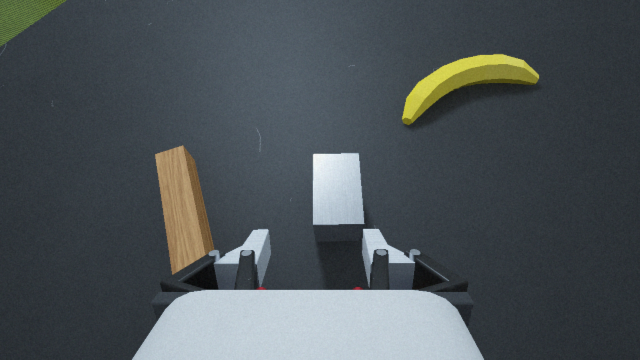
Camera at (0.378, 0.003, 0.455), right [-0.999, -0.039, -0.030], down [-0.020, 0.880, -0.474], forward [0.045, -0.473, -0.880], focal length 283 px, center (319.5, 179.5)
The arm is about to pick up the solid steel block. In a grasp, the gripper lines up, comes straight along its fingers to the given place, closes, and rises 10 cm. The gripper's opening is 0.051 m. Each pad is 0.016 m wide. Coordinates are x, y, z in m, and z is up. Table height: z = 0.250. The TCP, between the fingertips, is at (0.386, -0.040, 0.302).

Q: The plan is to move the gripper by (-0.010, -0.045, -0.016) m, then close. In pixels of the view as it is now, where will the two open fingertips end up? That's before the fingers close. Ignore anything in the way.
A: (297, 183) and (372, 182)

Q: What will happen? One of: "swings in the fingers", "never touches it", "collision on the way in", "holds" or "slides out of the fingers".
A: holds

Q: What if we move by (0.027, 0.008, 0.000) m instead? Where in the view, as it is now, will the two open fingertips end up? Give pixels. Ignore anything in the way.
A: (218, 255) and (311, 255)

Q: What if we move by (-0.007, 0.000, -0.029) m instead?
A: (289, 255) and (369, 255)

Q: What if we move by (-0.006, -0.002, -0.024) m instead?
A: (287, 249) and (368, 249)

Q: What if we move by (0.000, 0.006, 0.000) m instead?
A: (268, 252) and (362, 252)
